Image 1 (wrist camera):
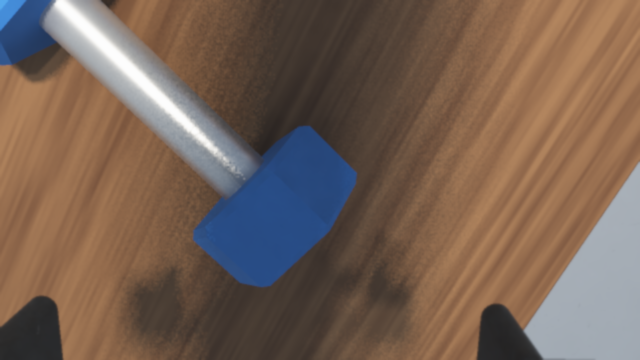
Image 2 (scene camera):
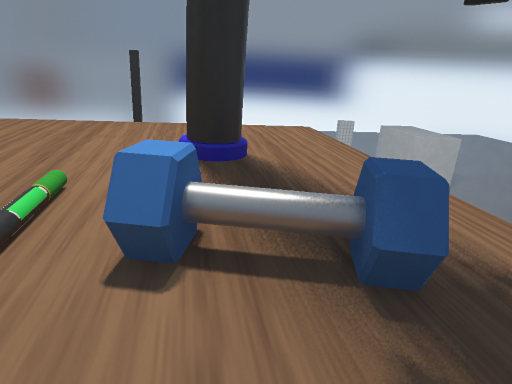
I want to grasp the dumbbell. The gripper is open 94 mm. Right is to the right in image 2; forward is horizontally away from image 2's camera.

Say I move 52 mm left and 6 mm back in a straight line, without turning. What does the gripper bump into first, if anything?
Nothing
